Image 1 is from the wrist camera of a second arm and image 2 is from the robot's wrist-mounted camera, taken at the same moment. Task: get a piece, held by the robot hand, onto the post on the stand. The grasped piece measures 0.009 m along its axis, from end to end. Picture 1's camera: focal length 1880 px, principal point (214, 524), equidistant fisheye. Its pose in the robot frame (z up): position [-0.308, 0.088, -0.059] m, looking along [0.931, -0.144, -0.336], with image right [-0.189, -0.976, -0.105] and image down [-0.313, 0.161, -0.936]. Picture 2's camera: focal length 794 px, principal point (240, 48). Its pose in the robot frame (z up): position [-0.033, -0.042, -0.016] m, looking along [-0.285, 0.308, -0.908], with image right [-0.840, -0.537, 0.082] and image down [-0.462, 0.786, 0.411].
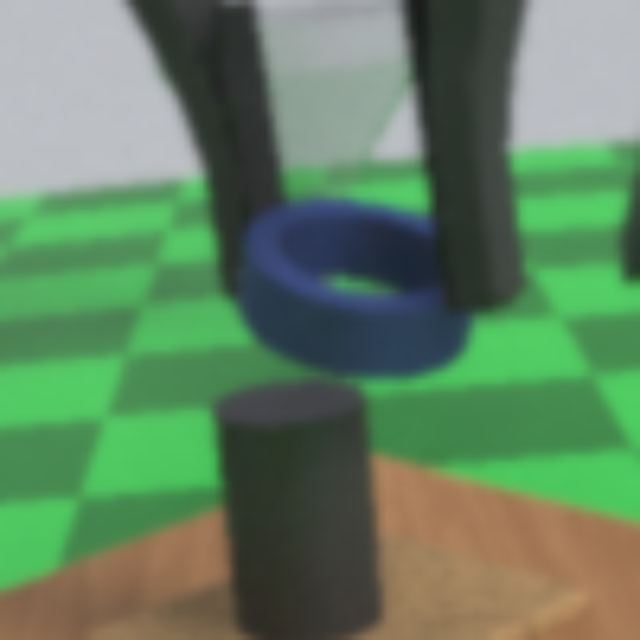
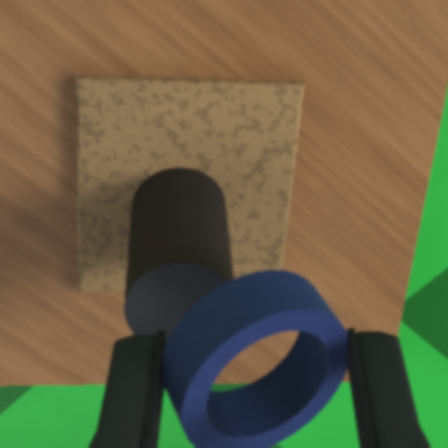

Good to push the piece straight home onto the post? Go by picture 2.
No. Tilt the piece's rear end 19.5° left and 3.3° closer to the camera, pivoting on its leading end. Shift the piece 10.2 mm left and 2.1 mm farther from the camera. Then guide it straight on.
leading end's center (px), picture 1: (354, 320)
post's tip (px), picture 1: (289, 400)
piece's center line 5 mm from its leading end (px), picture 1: (360, 284)
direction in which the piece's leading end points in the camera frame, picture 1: [-0.10, 0.81, 0.58]
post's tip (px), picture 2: (180, 308)
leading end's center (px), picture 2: (243, 341)
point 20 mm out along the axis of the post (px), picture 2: (182, 401)
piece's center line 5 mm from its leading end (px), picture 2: (257, 363)
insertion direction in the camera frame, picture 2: [-0.08, -0.41, 0.91]
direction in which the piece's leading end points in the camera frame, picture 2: [-0.41, -0.41, 0.81]
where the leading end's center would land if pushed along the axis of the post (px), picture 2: (238, 294)
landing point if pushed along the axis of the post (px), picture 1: (361, 406)
